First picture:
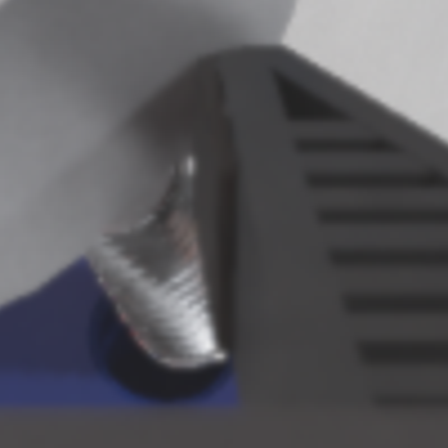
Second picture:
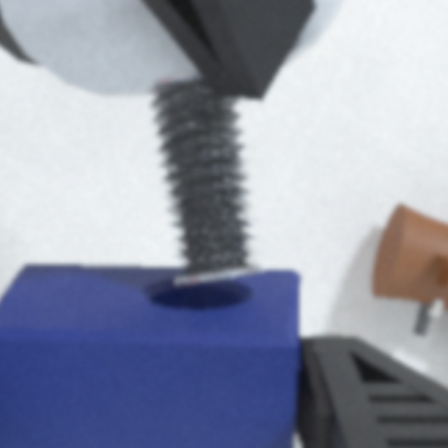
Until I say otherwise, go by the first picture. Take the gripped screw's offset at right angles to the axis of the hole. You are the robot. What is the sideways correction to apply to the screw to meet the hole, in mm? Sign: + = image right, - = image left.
-2.1 mm

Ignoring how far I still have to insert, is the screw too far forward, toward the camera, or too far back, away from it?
It's too far back.

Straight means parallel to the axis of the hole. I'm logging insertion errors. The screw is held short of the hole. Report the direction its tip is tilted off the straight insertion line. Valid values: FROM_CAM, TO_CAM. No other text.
TO_CAM

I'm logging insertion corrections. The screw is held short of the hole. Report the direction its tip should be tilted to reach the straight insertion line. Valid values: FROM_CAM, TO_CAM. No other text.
FROM_CAM

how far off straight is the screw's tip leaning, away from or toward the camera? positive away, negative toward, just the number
-5°

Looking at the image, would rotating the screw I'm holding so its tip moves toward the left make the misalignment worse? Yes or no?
No

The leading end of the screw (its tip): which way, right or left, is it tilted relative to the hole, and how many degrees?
Right, 18°

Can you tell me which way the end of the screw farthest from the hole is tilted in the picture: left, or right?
Left
